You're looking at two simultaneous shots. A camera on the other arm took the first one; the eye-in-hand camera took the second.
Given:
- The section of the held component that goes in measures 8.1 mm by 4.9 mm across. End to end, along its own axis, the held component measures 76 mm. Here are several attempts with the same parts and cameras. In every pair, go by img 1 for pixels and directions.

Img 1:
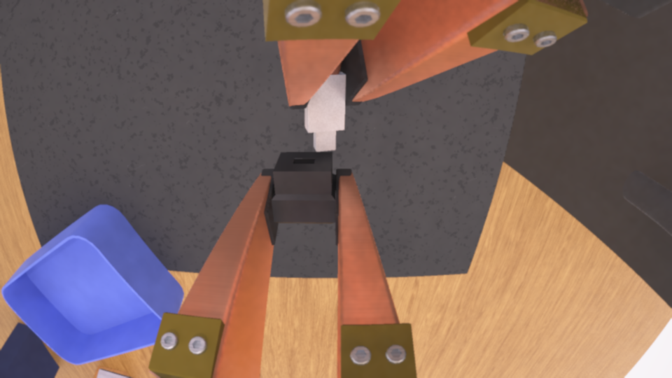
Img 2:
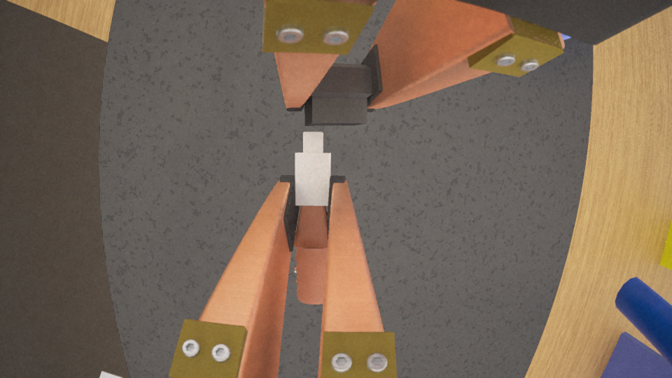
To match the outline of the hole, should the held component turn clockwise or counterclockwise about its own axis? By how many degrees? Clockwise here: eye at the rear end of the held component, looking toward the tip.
Clockwise, 16°
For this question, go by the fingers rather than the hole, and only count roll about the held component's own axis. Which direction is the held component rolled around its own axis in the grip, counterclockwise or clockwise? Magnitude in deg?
0°

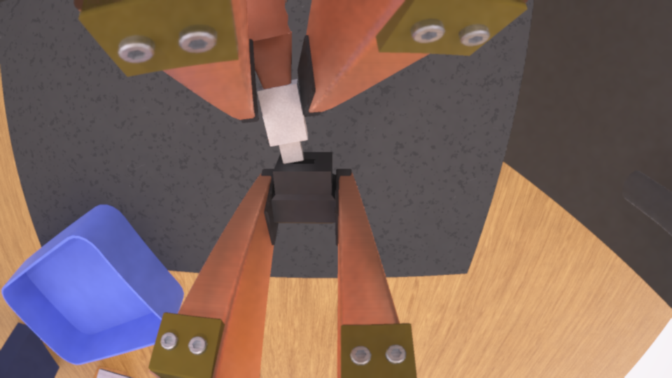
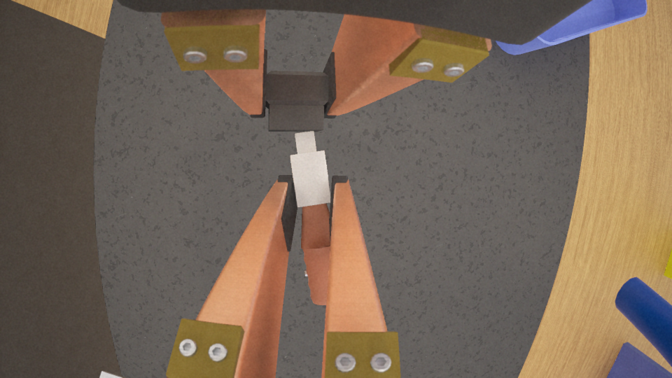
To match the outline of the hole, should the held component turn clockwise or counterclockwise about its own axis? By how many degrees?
Clockwise, 5°
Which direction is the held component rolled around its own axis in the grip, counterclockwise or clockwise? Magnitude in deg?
Clockwise, 9°

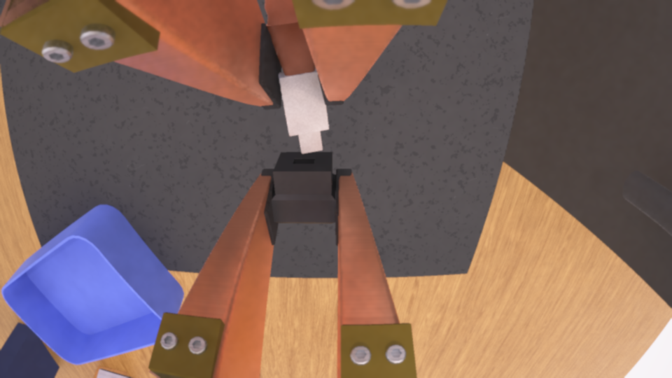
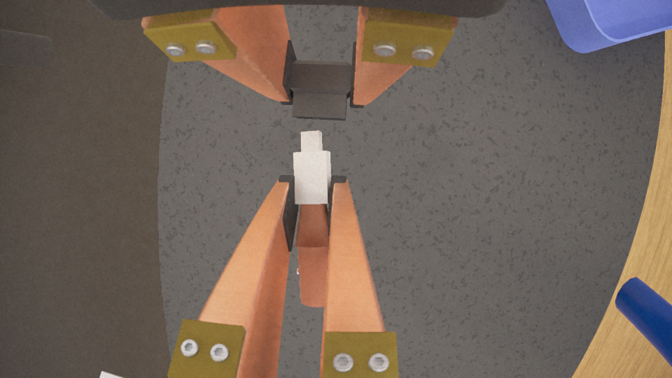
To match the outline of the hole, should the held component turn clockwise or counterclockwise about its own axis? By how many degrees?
Clockwise, 11°
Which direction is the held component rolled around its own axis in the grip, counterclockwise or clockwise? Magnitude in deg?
Counterclockwise, 11°

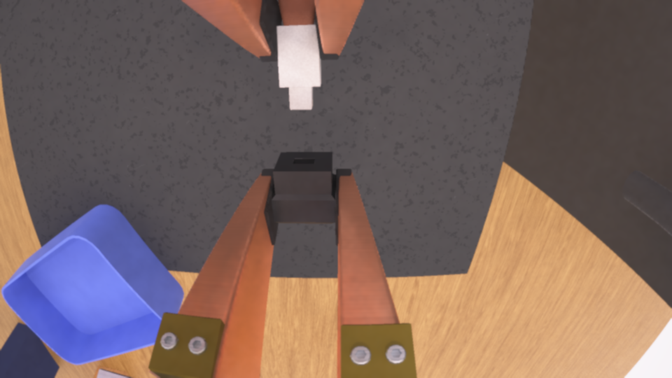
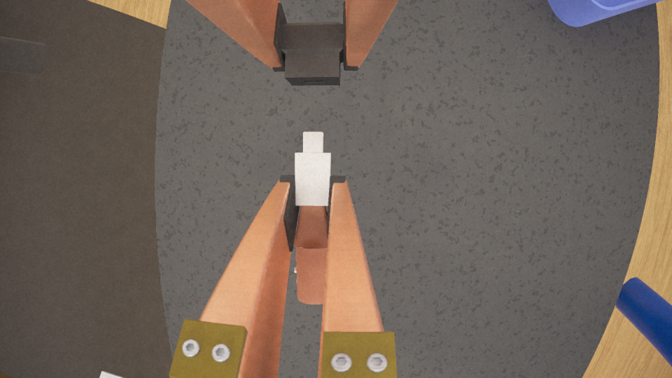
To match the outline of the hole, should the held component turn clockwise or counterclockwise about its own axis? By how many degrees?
0°
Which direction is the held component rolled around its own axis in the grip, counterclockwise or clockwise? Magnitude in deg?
0°

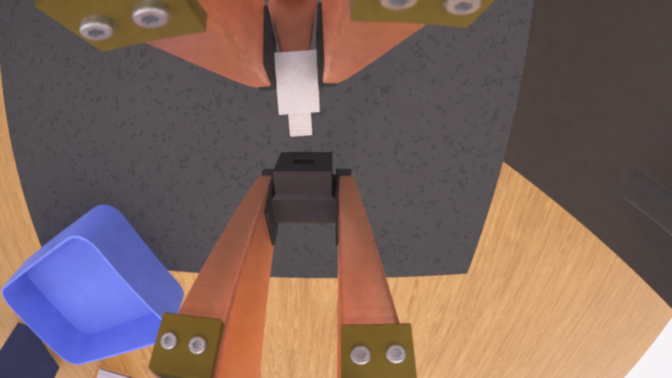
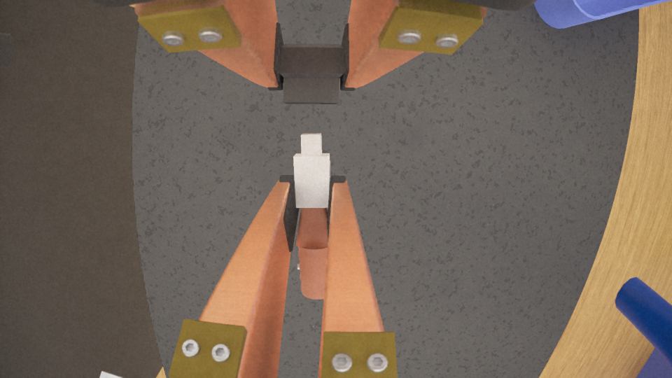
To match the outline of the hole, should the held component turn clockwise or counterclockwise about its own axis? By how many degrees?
Clockwise, 6°
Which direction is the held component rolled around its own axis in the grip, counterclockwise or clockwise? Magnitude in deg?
0°
